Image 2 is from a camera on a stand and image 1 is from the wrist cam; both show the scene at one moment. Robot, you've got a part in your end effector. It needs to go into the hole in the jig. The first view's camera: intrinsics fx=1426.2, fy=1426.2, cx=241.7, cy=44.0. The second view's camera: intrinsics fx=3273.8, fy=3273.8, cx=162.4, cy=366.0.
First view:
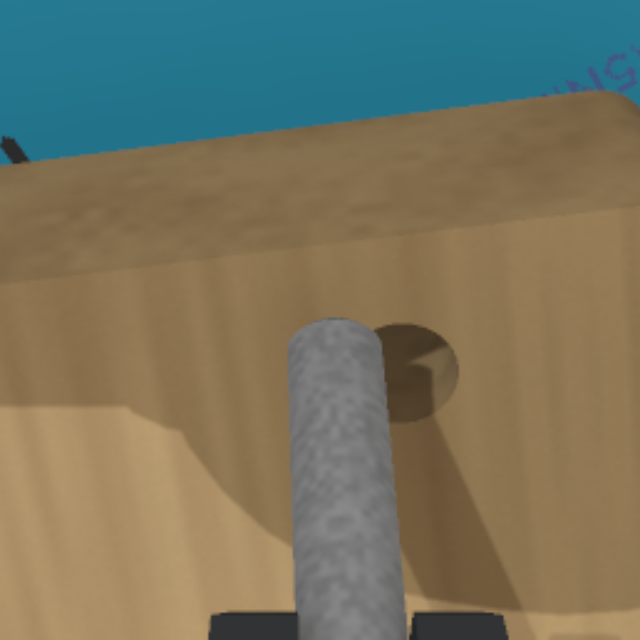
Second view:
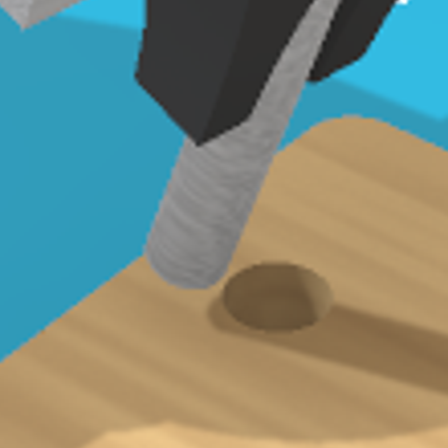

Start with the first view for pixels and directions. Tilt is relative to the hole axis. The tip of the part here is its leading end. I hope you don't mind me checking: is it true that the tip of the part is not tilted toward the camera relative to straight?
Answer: No
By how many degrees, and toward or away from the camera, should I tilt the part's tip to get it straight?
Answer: 19.4 degrees, away from the camera.
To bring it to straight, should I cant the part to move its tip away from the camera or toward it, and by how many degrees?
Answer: Tip away from the camera, 19.4°
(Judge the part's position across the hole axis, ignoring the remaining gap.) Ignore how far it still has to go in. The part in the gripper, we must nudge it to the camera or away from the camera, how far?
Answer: Away from the camera, 7.0 mm.
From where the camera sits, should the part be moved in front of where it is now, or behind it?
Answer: behind
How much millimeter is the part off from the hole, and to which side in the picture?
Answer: 5.4 mm to the left
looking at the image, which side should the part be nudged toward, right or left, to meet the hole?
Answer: right
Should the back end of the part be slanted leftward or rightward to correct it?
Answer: It should be slanted rightward.
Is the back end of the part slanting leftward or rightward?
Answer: It slants leftward.
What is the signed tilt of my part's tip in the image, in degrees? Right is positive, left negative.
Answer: 2.5°
